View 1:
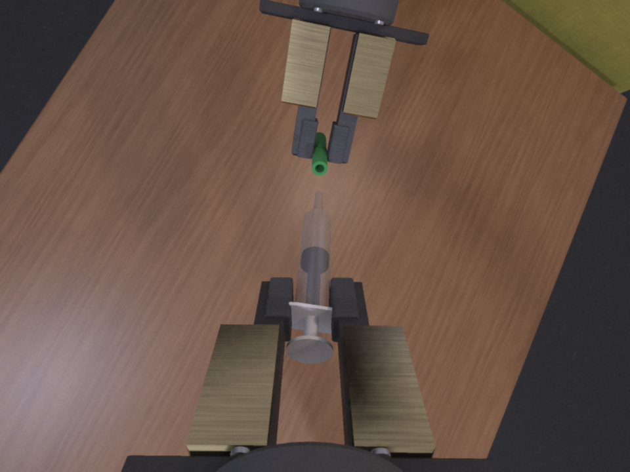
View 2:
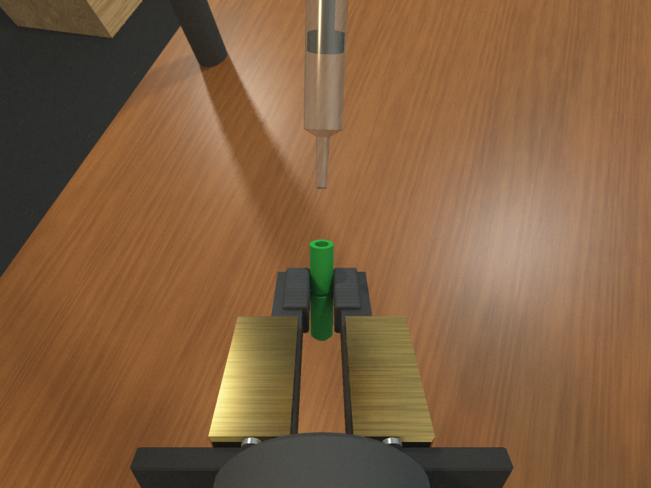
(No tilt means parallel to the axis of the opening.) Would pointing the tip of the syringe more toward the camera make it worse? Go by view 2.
Yes
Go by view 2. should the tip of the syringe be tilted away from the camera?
yes
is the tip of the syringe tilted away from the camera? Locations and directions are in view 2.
no
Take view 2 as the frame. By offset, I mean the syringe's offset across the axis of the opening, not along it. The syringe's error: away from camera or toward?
Away from the camera.
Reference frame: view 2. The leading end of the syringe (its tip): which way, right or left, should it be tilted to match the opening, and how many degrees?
Right, 2°
